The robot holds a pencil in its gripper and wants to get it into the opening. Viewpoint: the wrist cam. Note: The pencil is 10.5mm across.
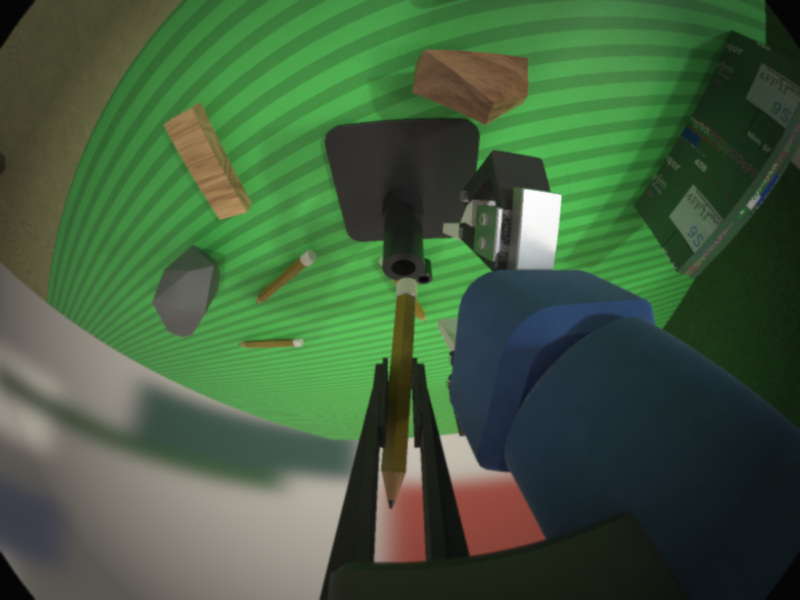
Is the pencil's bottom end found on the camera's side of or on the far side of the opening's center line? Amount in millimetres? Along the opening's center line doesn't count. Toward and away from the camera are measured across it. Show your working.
Leading end at (407, 283), opening at (403, 268)
Gap along the axis ≈ 10.1 mm
Pushed straight in, it lands at (407, 268)
Its miss has a component of 0.4 px away from the camera
Scale that way ≈ 1.22 px/mm
Offset = 0.4 / 1.22 = 0.3 mm
Final answer: Far side, 0.3 mm
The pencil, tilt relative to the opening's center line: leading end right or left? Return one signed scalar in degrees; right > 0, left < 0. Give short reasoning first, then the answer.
Leading end at (407, 283)
50 mm back along its center line: (400, 374)
If it were straight, that would be at (408, 376)
The difference has a component of 7.9 px left
At about 2.36 px/mm, that's 7.9 / 2.36 = 3.3 mm
Its tail end leans asin(3.3 / 50) = 4° that way, so its leading end points right
Final answer: 4
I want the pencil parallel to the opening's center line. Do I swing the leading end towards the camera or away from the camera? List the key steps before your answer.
Leading end at (407, 283)
50 mm back along its center line: (400, 374)
If it were straight, that would be at (408, 376)
The difference has a component of 1.3 px towards the camera
At about 0.8 px/mm, that's 1.3 / 0.8 = 1.6 mm
Its tail end leans asin(1.6 / 50) = 2° that way, so its leading end points away from the camera
Final answer: Towards
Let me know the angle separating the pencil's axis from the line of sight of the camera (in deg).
50°
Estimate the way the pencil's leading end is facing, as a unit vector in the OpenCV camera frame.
[0.07, -0.80, 0.59]
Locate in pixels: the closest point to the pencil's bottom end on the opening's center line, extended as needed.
(403, 282)
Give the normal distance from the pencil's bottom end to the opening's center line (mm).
1.9 mm
